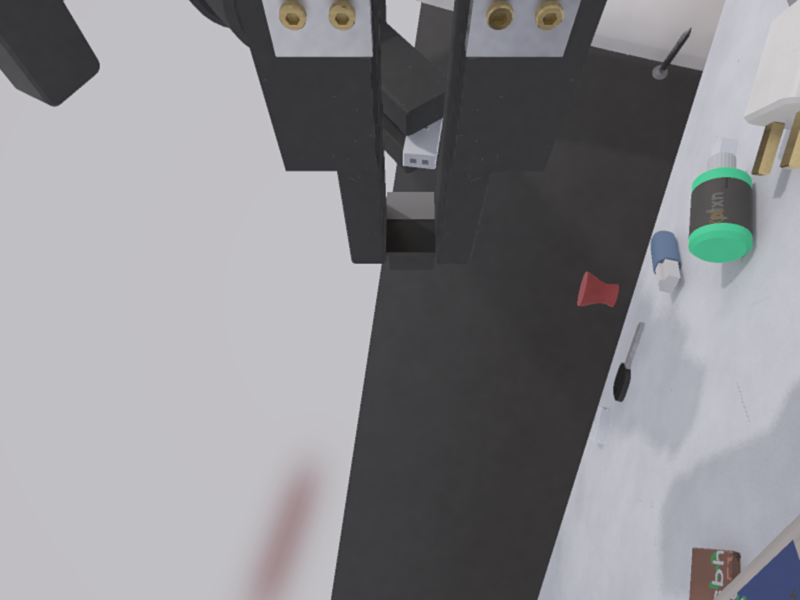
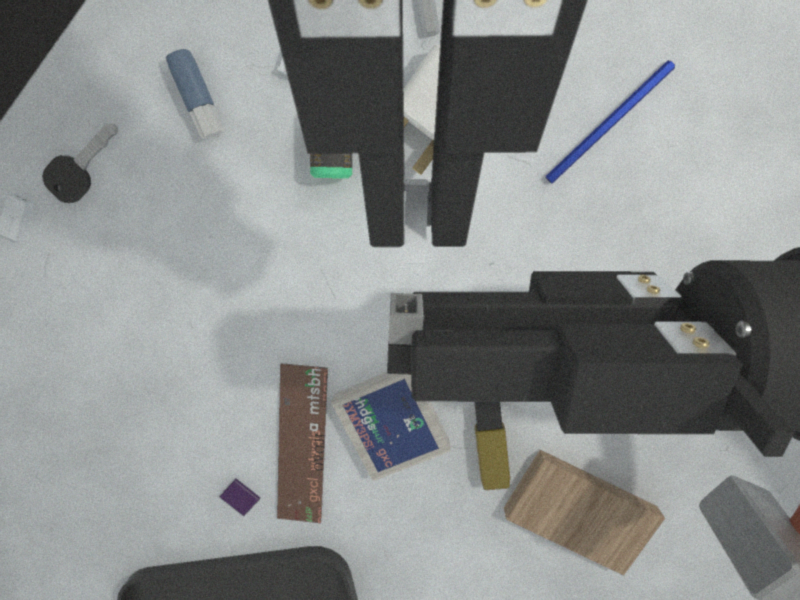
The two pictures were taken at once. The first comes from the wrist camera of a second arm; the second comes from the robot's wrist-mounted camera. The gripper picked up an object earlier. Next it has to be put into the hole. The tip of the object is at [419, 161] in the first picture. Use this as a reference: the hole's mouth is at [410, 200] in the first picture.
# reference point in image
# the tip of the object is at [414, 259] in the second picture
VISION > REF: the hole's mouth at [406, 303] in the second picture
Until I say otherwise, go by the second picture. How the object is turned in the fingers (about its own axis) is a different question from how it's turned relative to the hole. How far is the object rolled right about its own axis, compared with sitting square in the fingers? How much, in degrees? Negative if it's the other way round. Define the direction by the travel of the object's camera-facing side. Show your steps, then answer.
Across its tip, its midline runs from [404, 258] to [424, 259]
Square in the fingers, that would run from [404, 258] to [424, 259]
So it's rolled about 0°
Final answer: 0

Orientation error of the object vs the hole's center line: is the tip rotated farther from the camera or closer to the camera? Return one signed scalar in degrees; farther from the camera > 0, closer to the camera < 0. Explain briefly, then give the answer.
Tip at [414, 259]
20 mm back along its center line: [416, 196]
If it were straight, that would be at [418, 199]
The difference has a component of 3.1 px farther from the camera
At about 1.02 px/mm, that's 3.1 / 1.02 = 3.0 mm
Its back end leans asin(3.0 / 20) = 9° that way, so its tip points closer to the camera
Final answer: -9

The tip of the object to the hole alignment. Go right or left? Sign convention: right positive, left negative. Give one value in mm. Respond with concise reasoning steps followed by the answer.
Tip at [414, 259], hole at [406, 303]
Gap along the axis ≈ 15.0 mm
Pushed straight in, it lands at [411, 299]
Its miss has a component of 4.7 px right
Scale that way ≈ 2.98 px/mm
Offset = 4.7 / 2.98 = 1.6 mm
Final answer: -1.6

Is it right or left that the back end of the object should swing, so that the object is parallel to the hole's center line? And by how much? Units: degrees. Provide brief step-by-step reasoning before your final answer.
Tip at [414, 259]
20 mm back along its center line: [416, 196]
If it were straight, that would be at [418, 199]
The difference has a component of 3.0 px left
At about 3.25 px/mm, that's 3.0 / 3.25 = 0.9 mm
Its back end leans asin(0.9 / 20) = 3° that way, so its tip points right
Final answer: 3° right

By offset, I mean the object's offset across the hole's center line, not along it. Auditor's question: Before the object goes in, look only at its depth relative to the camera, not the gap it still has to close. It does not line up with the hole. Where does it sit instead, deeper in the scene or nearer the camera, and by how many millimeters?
Deeper in the scene, 3.3 mm

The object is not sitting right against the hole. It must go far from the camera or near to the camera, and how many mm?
Near to the camera, by 3.3 mm.

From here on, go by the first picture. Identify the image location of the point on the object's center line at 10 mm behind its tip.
[422, 139]

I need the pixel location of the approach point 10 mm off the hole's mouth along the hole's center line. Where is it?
[409, 176]

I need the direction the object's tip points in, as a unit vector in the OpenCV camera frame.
[-0.15, 0.89, -0.43]

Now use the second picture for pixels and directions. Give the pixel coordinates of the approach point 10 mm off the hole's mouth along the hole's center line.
[408, 277]

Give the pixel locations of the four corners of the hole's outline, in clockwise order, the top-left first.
[395, 294], [416, 295], [417, 313], [395, 312]

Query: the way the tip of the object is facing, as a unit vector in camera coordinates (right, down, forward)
[-0.01, 0.94, 0.35]

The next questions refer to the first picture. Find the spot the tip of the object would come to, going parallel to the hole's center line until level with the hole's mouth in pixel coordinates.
[419, 197]
